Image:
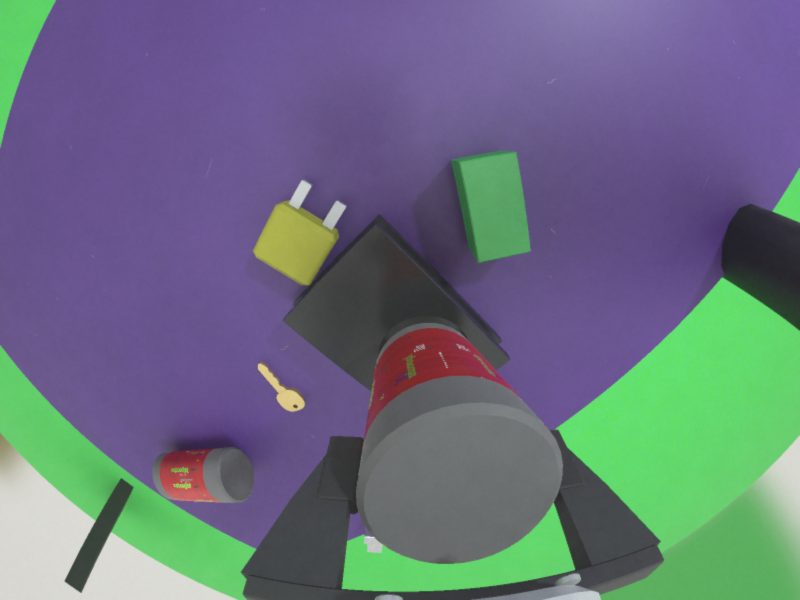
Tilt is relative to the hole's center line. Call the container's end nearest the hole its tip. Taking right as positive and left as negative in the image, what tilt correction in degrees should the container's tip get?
4°

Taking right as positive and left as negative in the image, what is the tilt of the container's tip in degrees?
-4°

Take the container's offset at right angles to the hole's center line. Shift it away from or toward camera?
Away

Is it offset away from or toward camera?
Toward

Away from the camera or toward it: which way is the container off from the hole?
toward

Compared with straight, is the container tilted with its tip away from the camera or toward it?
It's tilted with its tip away from the camera.

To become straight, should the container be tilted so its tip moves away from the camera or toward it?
It should be tilted so its tip moves toward the camera.
